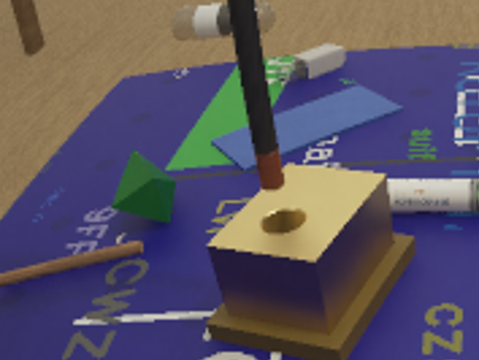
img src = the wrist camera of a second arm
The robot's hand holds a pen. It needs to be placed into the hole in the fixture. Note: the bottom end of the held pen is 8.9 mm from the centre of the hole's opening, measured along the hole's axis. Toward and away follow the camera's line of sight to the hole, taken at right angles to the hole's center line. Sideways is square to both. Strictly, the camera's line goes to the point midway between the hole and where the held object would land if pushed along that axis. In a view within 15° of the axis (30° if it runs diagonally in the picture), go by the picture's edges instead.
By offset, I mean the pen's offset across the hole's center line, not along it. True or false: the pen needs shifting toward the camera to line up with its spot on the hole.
True
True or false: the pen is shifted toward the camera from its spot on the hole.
False
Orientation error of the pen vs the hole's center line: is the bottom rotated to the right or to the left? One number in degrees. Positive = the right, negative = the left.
0
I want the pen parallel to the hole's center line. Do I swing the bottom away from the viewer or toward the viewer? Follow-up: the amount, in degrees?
Away, 1 degree
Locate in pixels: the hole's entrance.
[283, 220]
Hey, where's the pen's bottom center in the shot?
[273, 186]
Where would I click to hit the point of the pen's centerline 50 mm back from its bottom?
[249, 52]
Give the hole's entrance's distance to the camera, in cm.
27.1 cm
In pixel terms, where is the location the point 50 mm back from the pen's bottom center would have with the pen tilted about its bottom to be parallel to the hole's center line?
[248, 53]
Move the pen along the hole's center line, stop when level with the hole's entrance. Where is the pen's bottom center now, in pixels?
[278, 208]
